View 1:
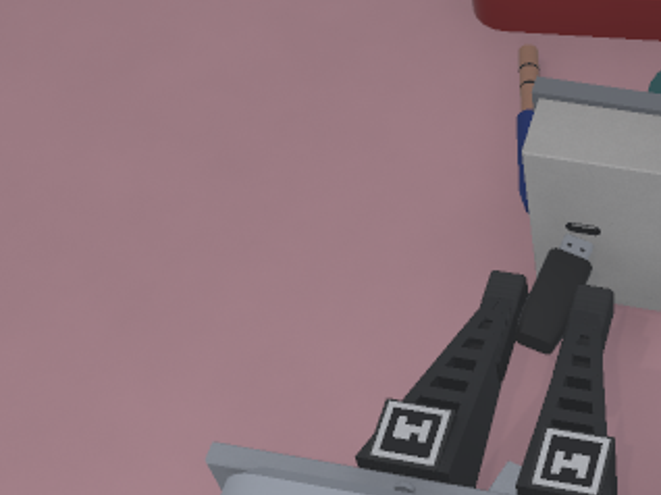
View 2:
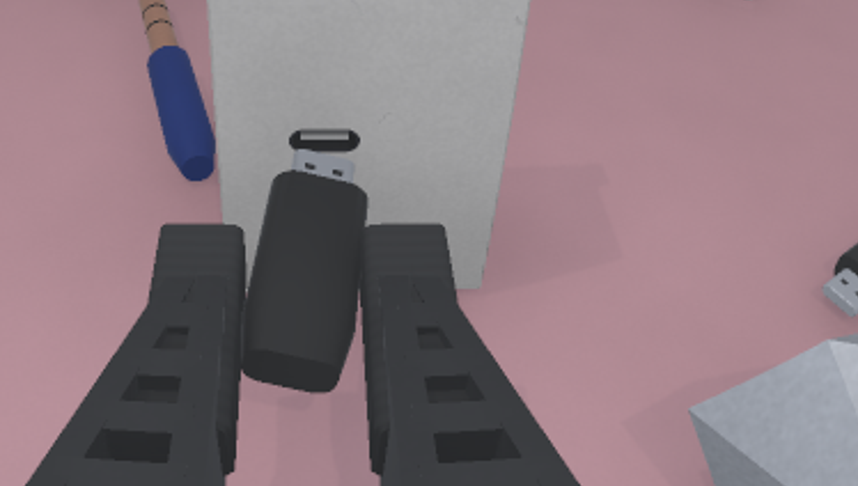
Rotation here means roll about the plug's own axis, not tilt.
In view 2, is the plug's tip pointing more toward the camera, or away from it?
Away
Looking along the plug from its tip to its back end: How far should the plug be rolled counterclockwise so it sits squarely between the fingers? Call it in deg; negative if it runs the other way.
-11.8
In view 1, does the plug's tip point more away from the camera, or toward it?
Away
